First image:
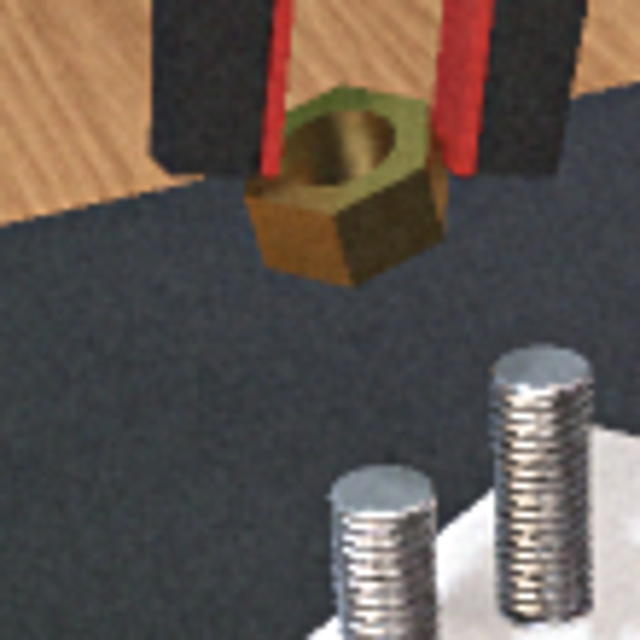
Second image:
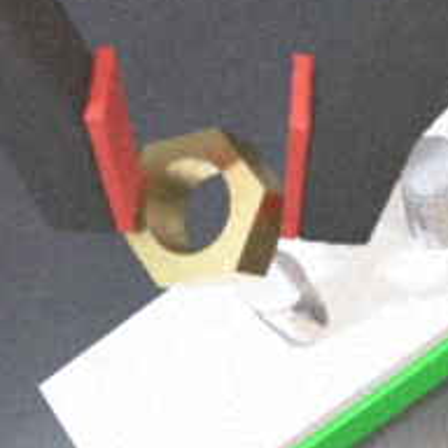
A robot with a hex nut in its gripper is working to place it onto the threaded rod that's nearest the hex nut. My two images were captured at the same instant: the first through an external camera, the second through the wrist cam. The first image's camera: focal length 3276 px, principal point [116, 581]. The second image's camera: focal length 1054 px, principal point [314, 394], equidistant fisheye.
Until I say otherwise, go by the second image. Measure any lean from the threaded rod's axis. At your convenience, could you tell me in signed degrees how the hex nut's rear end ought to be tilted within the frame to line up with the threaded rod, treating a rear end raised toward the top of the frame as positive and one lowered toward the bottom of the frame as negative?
+8.5°
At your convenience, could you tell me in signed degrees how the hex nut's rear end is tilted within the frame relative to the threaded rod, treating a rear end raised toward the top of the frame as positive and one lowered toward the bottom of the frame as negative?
-8.5°
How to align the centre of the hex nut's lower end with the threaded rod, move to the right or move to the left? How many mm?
0.9 mm right
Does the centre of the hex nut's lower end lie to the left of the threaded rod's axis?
Yes
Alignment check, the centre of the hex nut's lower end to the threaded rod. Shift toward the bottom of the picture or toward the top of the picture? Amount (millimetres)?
1.4 mm down
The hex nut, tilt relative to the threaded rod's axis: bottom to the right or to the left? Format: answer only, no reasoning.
Right
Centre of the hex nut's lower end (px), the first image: [357, 223]
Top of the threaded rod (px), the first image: [382, 489]
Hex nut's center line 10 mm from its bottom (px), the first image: [336, 149]
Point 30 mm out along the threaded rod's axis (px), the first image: [371, 242]
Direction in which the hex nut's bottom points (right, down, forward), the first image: [0.27, 0.70, 0.66]
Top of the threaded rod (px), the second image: [270, 280]
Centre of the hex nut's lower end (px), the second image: [223, 216]
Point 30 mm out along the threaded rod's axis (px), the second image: [232, 229]
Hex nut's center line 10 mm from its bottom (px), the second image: [188, 206]
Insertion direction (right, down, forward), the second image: [0.13, 0.13, 0.98]
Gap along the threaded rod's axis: 31.9 mm
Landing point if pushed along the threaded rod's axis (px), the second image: [264, 272]
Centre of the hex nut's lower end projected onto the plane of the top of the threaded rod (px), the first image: [370, 485]
